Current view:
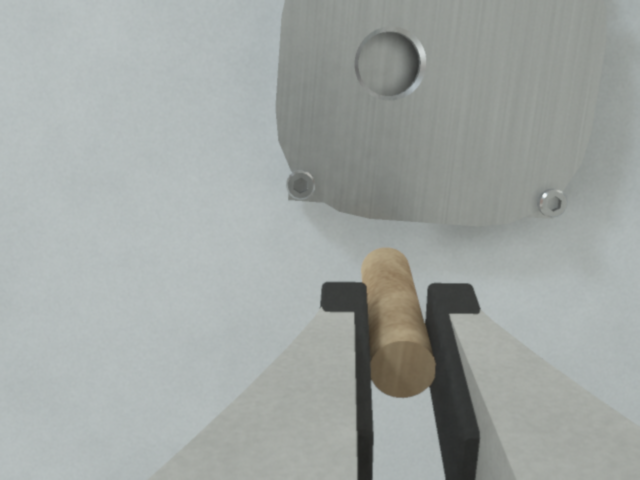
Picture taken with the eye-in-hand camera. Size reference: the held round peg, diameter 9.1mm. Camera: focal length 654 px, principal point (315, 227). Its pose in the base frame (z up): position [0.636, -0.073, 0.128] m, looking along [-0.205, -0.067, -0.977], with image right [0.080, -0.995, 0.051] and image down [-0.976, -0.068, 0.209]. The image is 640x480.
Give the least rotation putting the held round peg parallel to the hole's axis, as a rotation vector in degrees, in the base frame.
[4, 8, 0]

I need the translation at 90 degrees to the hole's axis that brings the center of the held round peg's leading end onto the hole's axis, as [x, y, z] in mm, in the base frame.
[37.4, 2.8, 0.0]

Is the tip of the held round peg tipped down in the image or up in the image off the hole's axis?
up

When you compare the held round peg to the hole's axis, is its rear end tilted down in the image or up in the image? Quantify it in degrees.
8° down

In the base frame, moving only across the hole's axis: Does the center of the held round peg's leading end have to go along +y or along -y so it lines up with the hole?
+y

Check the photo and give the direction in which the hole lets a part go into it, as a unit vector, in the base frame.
[0.00, 0.00, -1.00]

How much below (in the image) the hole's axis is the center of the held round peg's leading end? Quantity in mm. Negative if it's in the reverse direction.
37.5

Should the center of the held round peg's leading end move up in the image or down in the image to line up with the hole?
up

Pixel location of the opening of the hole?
(390, 63)

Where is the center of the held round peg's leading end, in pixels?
(385, 269)

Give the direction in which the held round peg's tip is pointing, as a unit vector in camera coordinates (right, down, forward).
[0.03, -0.34, 0.94]

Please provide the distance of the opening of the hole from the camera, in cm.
12.0 cm

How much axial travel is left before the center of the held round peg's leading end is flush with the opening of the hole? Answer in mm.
Can't tell exactly from nearly end-on: roughly 0 to 3 mm. A look from the side would settle it.

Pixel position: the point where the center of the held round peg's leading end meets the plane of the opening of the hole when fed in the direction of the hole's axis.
(384, 268)
